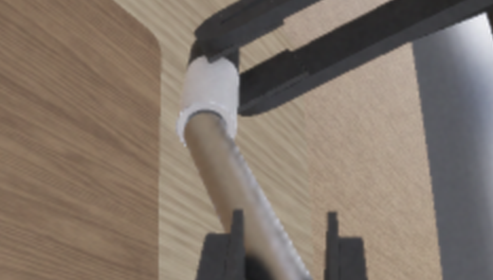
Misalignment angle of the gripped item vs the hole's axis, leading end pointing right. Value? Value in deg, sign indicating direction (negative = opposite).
-15
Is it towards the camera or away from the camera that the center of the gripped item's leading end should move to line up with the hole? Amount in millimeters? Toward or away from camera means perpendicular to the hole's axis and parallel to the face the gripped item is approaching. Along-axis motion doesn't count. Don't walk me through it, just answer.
5.0 mm away
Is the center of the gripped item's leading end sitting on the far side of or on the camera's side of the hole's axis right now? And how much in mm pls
5.0 mm to the camera's side
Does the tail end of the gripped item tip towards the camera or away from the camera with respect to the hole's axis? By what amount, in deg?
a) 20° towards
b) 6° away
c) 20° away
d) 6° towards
d
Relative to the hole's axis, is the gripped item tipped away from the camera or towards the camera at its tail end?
Towards
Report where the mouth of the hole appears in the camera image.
(205, 128)
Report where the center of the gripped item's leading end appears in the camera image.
(203, 131)
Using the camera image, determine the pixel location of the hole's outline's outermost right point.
(227, 131)
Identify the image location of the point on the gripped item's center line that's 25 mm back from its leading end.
(228, 180)
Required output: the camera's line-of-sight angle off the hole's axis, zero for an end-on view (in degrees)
30
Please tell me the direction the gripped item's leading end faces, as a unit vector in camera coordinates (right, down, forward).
[-0.28, -0.55, 0.79]
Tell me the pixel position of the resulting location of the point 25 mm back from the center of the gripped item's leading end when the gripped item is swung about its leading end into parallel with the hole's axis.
(196, 189)
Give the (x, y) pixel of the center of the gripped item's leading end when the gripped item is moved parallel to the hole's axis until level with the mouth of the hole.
(206, 111)
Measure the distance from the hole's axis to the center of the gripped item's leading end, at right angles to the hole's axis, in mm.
5.0
